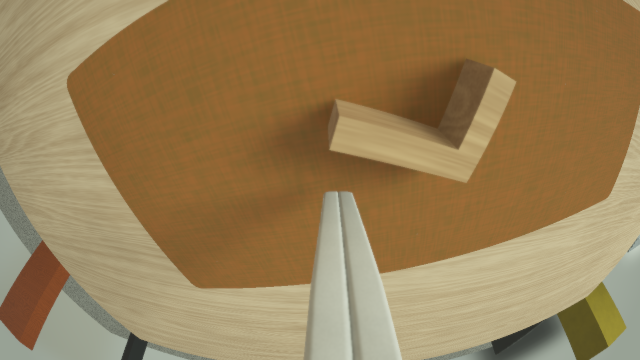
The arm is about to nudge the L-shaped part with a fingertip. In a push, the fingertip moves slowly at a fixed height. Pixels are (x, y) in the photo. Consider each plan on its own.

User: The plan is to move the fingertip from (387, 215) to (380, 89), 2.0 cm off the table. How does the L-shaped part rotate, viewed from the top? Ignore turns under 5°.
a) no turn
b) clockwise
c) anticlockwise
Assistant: b

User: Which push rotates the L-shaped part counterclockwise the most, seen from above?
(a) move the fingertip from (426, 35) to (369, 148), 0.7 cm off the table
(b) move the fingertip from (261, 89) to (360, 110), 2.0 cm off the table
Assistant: (a)

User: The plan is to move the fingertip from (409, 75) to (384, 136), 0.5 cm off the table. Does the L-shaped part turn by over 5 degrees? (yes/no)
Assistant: yes
